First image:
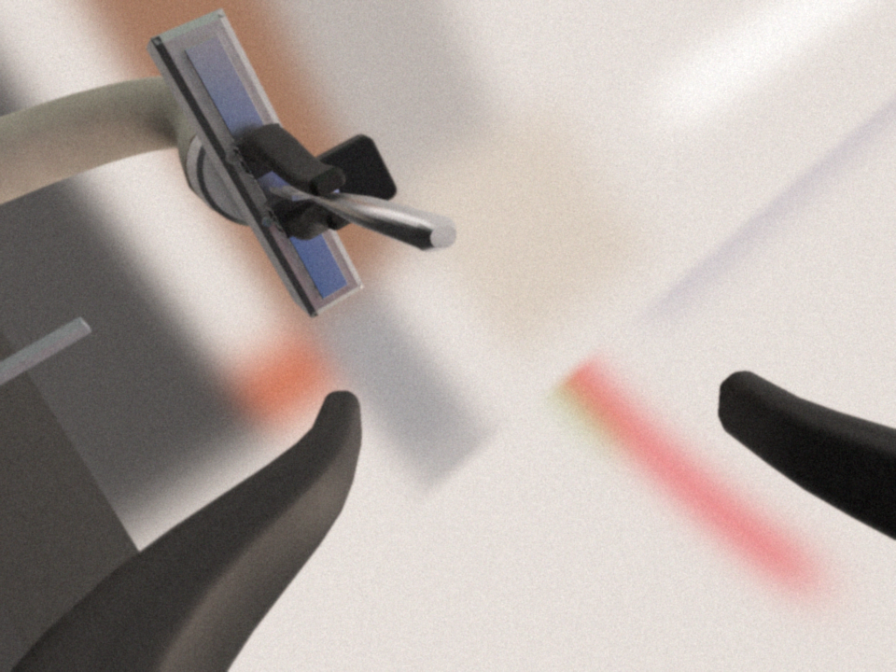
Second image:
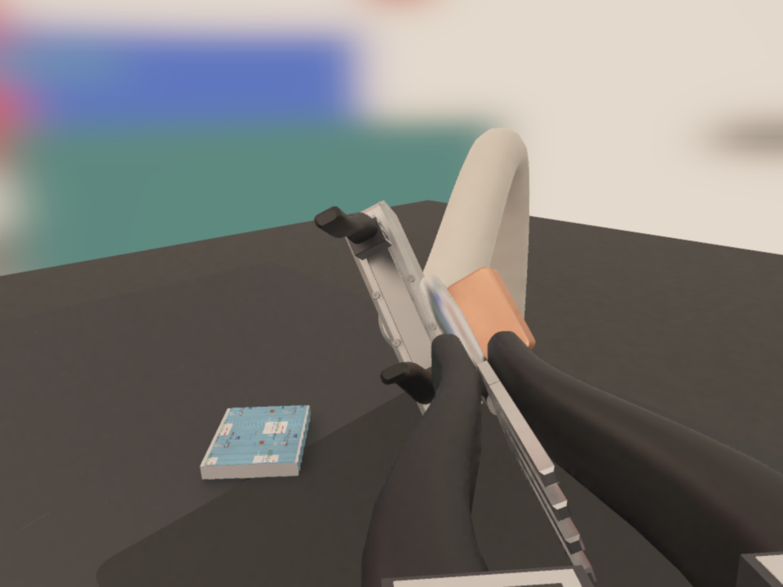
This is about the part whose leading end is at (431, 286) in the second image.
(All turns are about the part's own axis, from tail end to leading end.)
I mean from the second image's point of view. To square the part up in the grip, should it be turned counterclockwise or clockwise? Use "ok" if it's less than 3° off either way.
Clockwise
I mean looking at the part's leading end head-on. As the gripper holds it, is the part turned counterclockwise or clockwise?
Clockwise
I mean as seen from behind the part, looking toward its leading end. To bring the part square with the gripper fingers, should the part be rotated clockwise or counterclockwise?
Clockwise
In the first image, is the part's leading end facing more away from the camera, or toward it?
Toward
